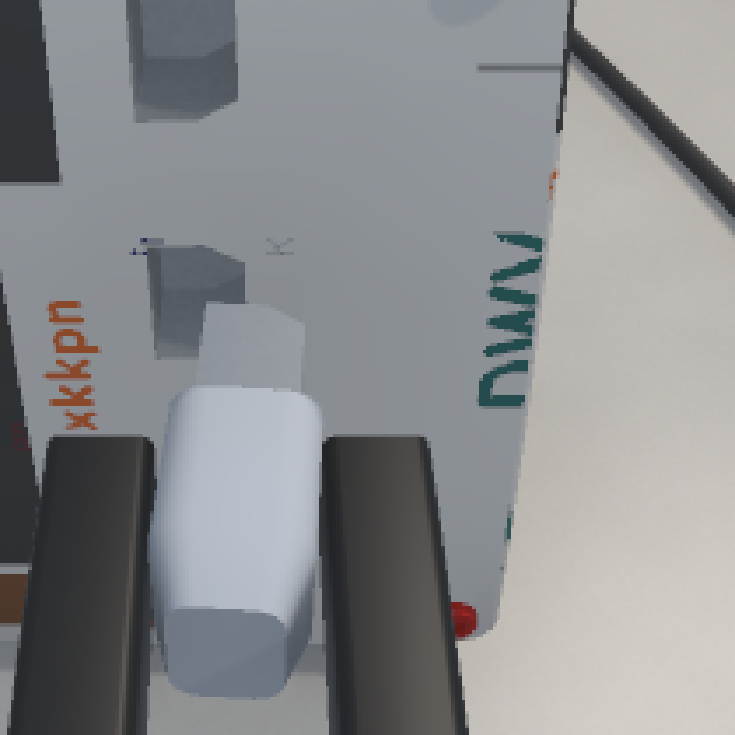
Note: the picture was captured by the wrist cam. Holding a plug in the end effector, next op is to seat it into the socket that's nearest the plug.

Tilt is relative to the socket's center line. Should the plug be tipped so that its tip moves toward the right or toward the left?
Its tip should move toward the left.
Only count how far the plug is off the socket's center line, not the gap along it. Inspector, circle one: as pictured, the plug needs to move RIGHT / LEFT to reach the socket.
Left
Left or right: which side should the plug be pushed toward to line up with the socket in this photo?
left
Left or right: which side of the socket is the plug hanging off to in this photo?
right
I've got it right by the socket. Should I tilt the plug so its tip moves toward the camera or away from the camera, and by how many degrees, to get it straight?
Tip away from the camera, 3°
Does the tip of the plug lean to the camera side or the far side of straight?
It leans to the camera side, by 3°.
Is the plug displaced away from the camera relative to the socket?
No
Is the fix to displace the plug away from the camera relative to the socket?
Yes
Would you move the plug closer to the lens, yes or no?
No
